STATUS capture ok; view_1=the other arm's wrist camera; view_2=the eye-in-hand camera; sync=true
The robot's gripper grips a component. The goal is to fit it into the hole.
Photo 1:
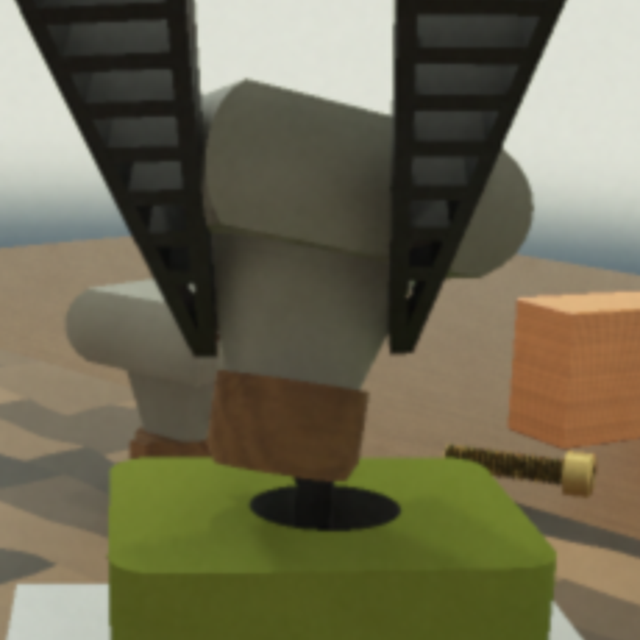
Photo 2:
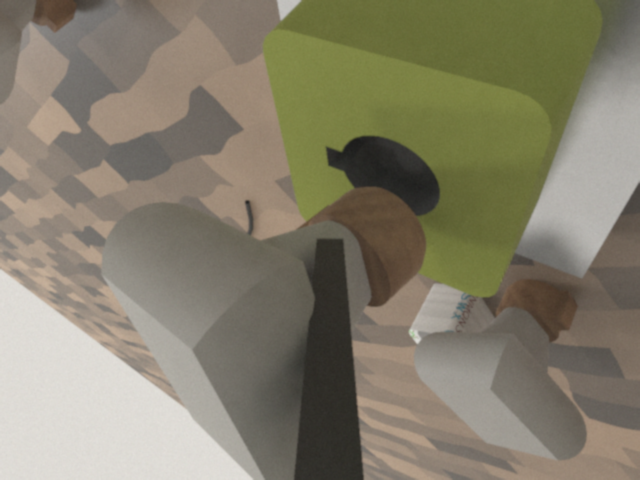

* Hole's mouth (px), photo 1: [325, 506]
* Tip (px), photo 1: [279, 471]
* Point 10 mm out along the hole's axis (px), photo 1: [327, 443]
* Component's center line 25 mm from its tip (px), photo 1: [304, 304]
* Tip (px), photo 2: [388, 226]
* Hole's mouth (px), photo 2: [388, 178]
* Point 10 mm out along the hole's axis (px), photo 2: [366, 211]
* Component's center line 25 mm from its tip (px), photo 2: [306, 296]
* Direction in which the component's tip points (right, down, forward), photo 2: [0.69, -0.55, 0.46]
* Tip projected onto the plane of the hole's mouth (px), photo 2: [401, 205]
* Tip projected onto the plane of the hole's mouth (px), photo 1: [278, 513]

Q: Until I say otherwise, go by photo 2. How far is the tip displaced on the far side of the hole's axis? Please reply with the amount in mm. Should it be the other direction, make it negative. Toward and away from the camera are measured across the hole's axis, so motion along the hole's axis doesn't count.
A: 5.9

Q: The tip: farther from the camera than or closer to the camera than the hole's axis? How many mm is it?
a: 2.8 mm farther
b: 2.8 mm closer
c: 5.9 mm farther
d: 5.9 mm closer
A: c

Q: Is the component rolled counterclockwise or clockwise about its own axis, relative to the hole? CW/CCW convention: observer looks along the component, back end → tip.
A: Counterclockwise

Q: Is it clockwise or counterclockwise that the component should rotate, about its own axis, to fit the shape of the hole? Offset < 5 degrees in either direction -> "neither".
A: Clockwise

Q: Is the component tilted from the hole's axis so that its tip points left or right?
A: Right

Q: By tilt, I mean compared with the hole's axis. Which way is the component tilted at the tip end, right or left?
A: Right

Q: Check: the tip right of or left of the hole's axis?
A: Right

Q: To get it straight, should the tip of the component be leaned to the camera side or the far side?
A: Lean it 3° to the camera side.

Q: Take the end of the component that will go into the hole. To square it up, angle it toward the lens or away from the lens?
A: Toward the lens
